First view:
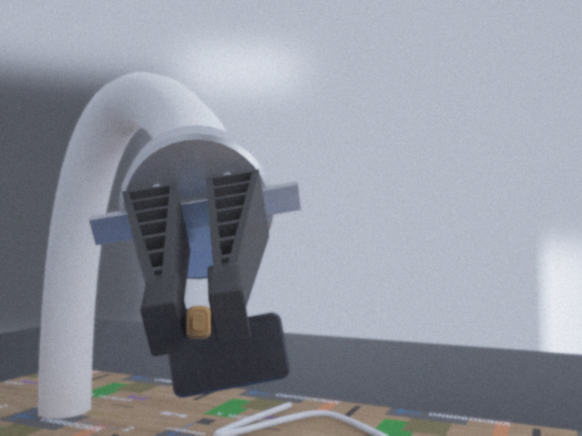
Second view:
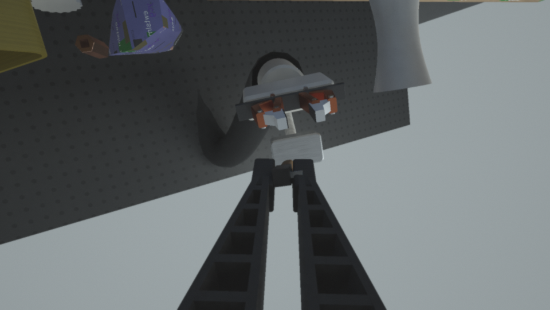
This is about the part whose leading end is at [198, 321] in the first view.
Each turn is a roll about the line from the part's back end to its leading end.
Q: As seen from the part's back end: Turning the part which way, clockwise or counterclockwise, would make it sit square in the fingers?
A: Clockwise
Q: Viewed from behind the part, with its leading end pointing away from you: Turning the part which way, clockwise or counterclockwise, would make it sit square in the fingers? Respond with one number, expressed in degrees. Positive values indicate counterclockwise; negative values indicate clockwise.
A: -9
